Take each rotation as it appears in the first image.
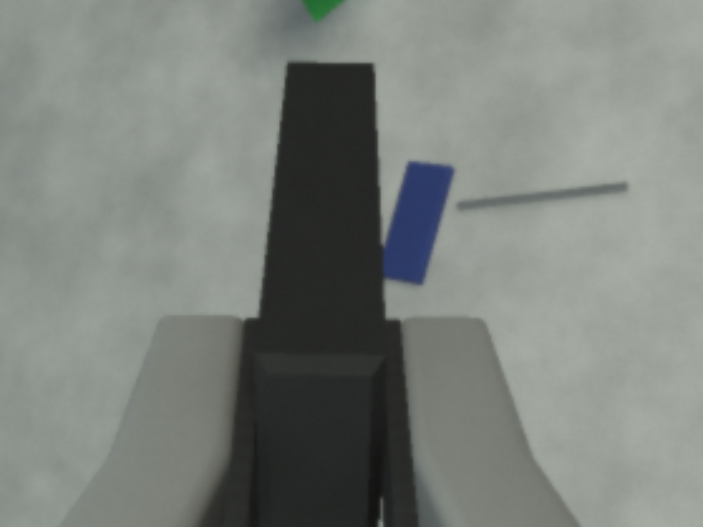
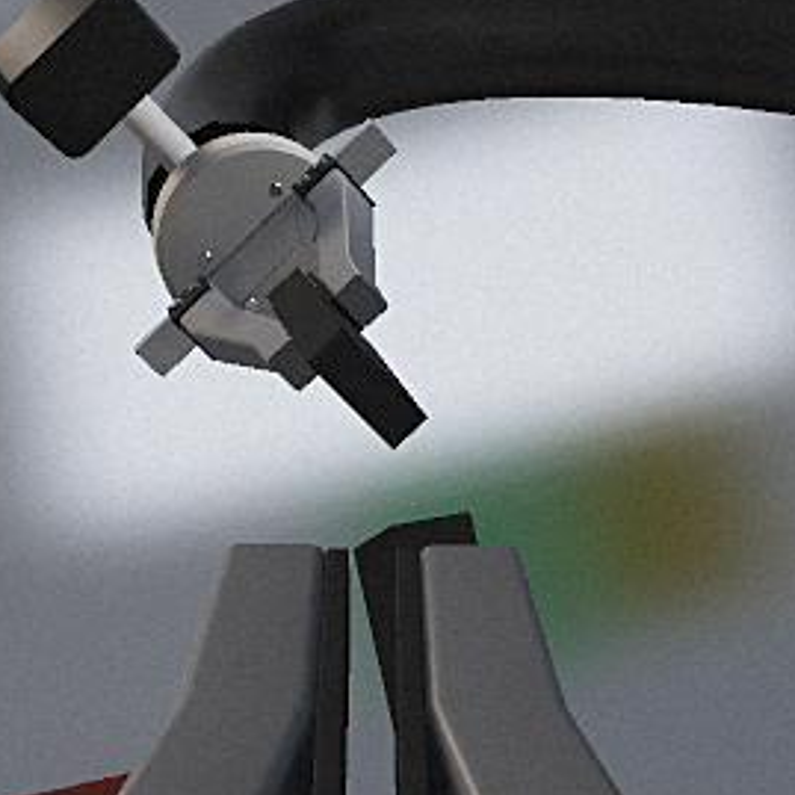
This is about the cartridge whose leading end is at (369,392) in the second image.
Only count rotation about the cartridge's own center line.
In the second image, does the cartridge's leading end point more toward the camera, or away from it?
Toward

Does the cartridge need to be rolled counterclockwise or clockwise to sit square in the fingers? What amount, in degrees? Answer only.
0°
